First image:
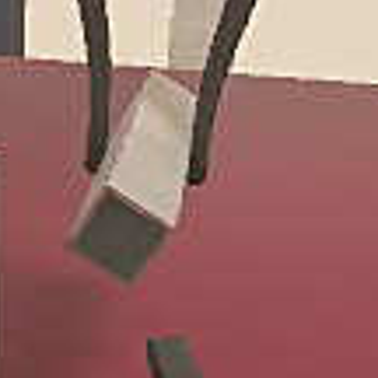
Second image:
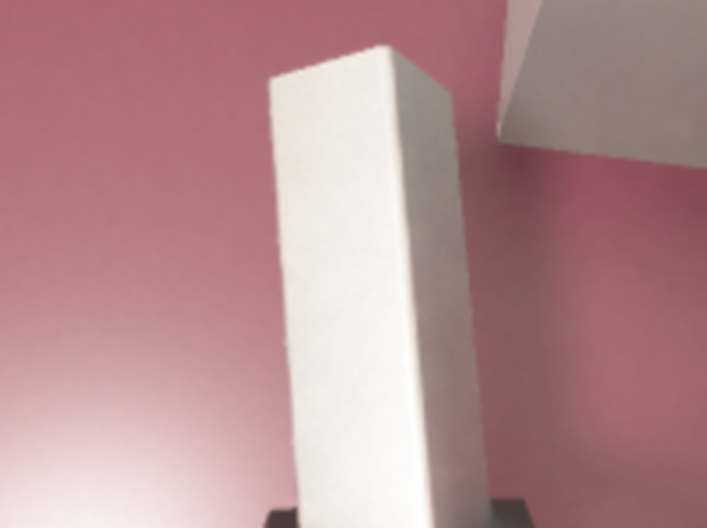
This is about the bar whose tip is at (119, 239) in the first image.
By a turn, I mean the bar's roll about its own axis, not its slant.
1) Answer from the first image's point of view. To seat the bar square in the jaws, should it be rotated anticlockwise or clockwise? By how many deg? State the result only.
Anticlockwise, 30°

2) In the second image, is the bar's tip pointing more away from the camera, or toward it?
Away

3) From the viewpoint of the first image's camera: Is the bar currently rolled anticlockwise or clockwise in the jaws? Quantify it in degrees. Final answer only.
Clockwise, 30°

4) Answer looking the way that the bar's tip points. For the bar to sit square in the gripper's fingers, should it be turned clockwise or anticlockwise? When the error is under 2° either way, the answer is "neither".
Clockwise
